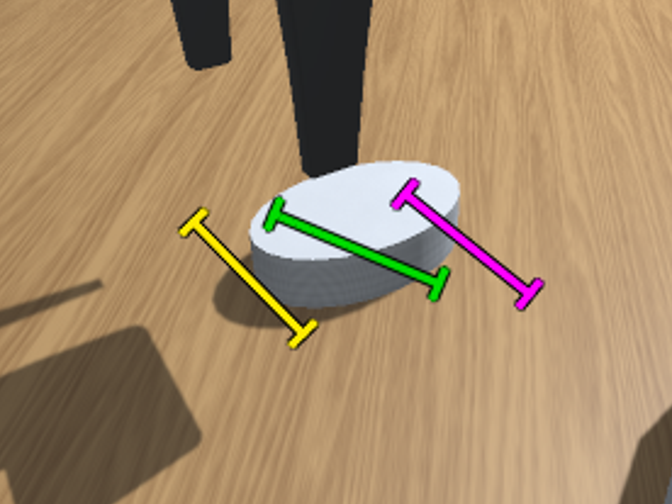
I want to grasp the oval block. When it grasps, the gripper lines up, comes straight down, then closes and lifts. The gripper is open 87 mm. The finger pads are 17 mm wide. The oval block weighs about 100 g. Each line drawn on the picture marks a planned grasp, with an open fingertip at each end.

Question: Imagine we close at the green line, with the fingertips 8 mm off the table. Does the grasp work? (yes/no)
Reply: yes
